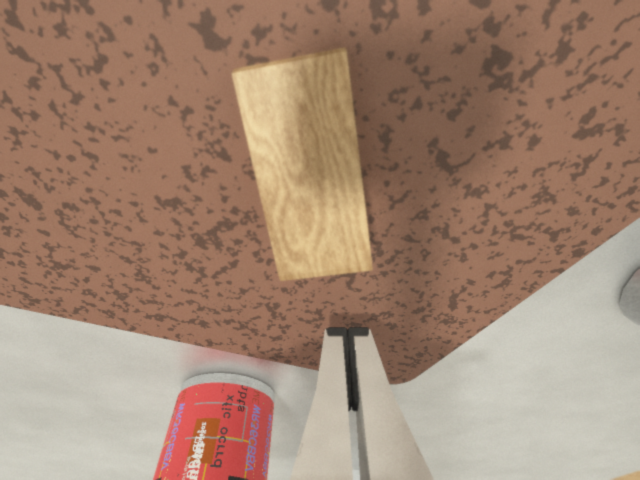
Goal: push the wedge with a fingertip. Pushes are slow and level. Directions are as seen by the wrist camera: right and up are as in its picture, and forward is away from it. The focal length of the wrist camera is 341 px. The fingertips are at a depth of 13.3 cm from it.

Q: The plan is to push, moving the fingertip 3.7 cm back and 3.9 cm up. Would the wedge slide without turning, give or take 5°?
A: No.
